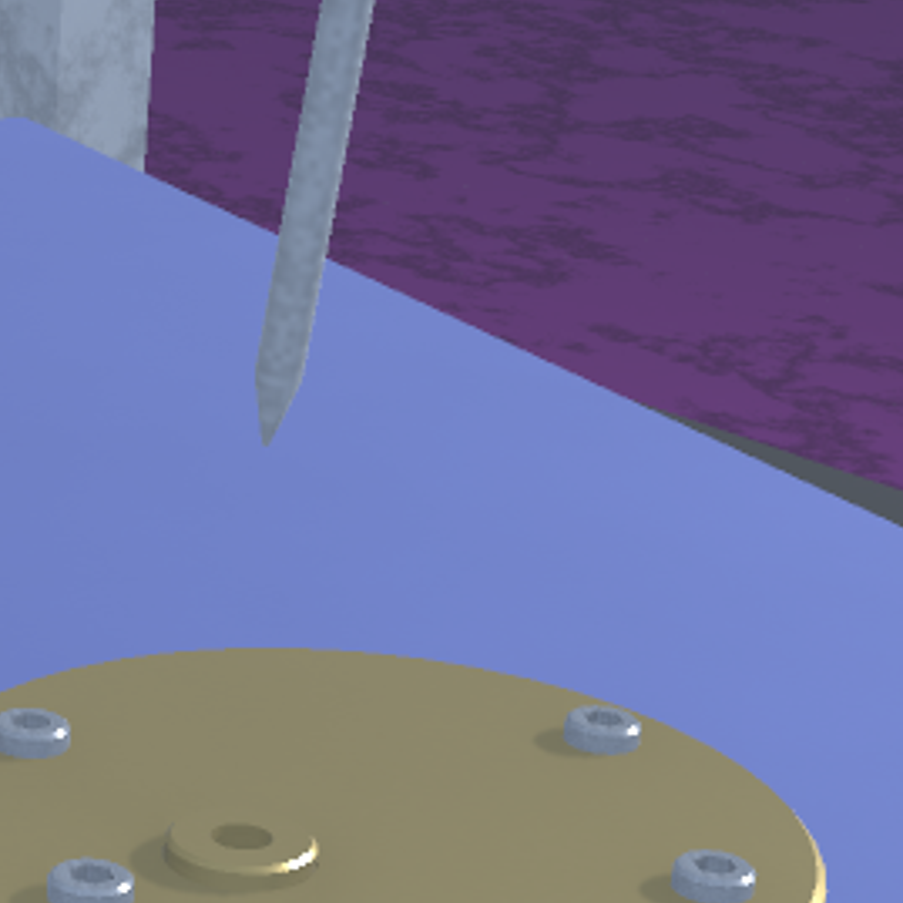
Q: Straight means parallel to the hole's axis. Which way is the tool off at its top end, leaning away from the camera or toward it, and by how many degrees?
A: Toward the camera, 3°
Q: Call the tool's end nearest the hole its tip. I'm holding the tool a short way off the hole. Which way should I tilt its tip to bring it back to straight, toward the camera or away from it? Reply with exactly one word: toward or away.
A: toward
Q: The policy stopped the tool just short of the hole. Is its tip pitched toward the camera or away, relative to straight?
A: Its tip is pitched away from the camera.
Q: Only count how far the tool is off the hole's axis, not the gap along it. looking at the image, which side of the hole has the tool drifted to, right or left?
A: left
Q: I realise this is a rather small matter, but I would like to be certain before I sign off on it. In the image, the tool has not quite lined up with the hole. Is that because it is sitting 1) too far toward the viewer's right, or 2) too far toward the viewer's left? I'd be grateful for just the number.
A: 2
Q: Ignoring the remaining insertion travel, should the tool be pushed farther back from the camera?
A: Yes.
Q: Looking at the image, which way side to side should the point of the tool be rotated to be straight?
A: Right
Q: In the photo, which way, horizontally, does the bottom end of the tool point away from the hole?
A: Left
